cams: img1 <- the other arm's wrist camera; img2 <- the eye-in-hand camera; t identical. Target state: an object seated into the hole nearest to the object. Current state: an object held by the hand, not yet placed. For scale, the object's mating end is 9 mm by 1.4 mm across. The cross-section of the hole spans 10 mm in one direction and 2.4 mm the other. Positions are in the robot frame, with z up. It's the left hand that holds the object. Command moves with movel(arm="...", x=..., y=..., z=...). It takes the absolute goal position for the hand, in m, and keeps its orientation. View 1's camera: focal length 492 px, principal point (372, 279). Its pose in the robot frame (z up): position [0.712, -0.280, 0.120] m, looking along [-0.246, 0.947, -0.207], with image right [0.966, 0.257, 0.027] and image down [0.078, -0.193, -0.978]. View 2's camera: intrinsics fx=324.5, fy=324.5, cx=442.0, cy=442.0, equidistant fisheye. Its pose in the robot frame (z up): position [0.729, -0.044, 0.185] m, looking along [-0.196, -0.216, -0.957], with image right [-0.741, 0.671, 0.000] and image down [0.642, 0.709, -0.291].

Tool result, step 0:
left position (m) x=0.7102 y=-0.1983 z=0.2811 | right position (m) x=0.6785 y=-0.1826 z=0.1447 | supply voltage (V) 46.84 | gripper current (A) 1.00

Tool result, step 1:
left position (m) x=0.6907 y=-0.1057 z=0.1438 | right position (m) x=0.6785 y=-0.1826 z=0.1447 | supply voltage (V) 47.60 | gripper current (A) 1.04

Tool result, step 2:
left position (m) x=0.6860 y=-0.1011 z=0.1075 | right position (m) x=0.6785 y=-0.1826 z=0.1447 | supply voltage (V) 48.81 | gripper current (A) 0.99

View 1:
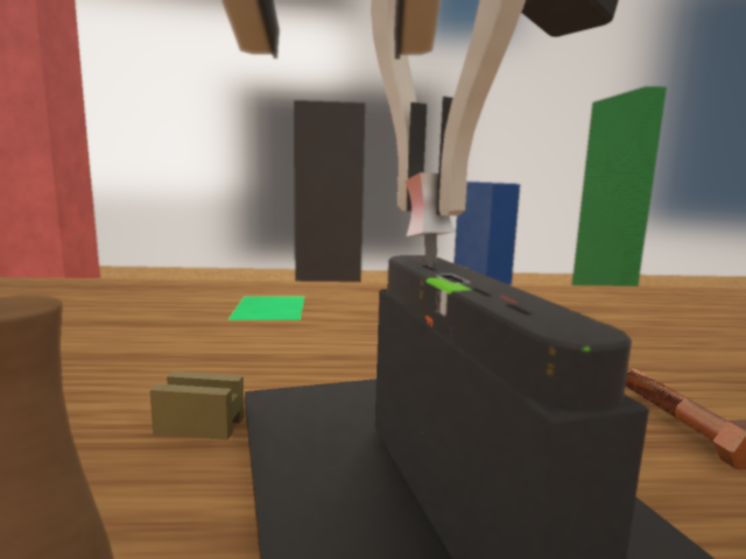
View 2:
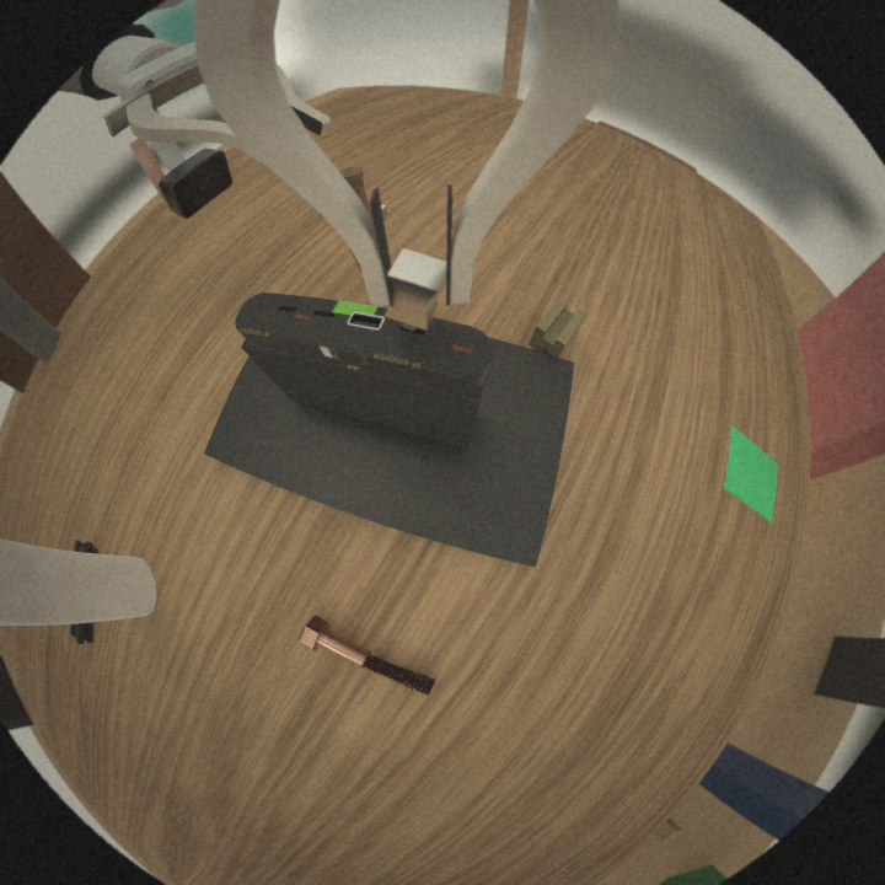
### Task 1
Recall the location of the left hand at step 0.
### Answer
x=0.7102 y=-0.1983 z=0.2811

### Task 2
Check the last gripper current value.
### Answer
0.99 A

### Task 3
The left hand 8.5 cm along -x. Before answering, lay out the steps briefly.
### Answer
Now at x=0.6860 y=-0.1011 z=0.1075
Move by x=-0.0850 y=0.0000 z=0.0000
x: 0.6860 - 0.0850 = 0.6010
y: -0.1011 + 0.0000 = -0.1011
z: 0.1075 + 0.0000 = 0.1075
=> movel(arm="left", x=0.6010, y=-0.1011, z=0.1075)
